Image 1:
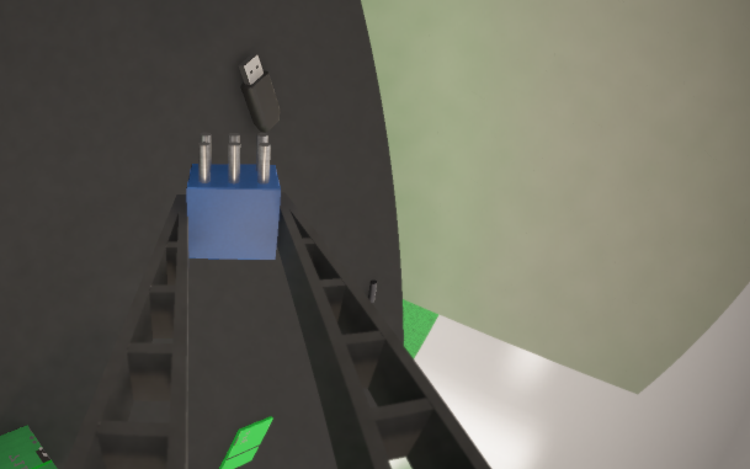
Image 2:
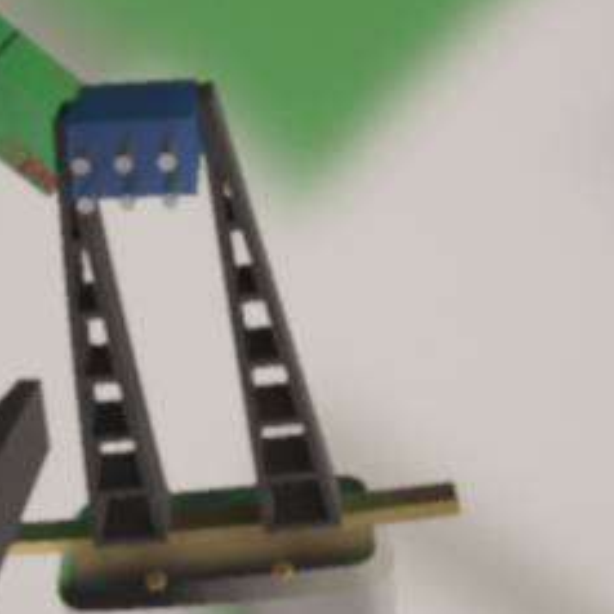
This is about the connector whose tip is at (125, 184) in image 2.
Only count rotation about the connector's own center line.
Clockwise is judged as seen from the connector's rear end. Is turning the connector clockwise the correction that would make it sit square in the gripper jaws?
yes
